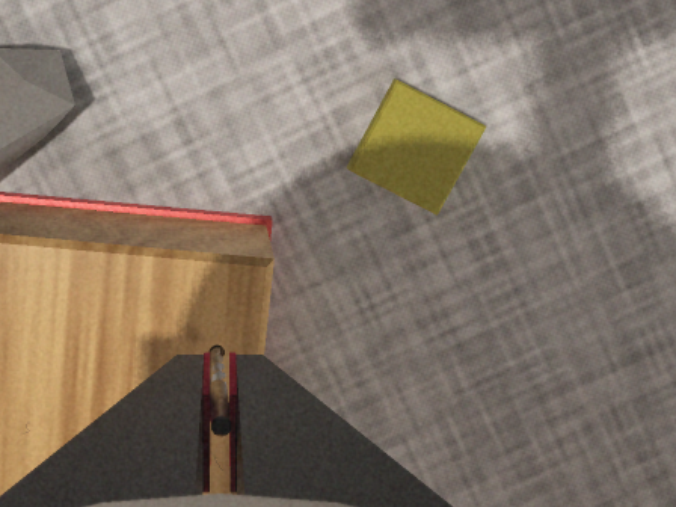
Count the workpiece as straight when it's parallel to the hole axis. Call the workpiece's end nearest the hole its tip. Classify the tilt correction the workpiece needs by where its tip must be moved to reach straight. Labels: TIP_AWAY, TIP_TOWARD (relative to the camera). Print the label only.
TIP_TOWARD
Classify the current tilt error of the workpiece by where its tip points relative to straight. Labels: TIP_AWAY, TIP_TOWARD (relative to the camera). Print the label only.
TIP_AWAY
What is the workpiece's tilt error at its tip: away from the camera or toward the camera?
The tip is off by 9° away from the camera.
